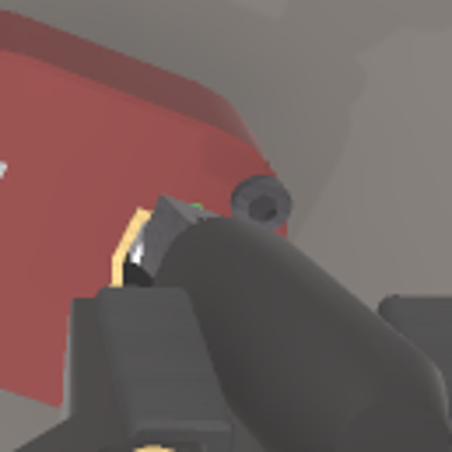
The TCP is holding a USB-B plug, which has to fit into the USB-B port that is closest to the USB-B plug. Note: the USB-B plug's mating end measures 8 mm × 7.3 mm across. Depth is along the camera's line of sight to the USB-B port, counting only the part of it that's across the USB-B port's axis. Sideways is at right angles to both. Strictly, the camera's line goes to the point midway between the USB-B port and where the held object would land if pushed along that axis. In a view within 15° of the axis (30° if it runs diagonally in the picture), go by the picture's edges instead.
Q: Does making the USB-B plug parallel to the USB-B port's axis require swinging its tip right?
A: yes

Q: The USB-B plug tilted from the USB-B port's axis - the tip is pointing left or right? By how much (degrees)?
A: 11° left

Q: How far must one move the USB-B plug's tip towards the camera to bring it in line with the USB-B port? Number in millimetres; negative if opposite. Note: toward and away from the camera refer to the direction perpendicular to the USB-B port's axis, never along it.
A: -7.6

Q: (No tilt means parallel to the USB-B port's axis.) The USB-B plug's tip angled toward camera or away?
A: away

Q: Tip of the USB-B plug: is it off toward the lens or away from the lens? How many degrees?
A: Away from the lens, 3°
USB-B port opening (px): [164, 266]
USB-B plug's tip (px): [180, 239]
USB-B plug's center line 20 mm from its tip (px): [260, 319]
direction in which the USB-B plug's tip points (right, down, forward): [-0.15, -0.26, 0.96]
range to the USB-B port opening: 17.3 cm
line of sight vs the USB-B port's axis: 30°
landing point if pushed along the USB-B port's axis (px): [163, 197]
